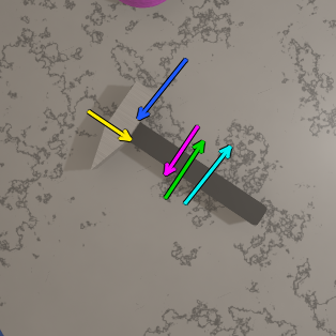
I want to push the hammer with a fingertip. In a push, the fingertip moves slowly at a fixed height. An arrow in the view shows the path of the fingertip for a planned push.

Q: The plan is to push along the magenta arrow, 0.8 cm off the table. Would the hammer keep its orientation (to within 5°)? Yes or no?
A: No

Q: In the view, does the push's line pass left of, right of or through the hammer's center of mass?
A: Right of it

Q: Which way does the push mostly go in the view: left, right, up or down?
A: down

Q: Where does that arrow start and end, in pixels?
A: From (197, 127) to (165, 173)
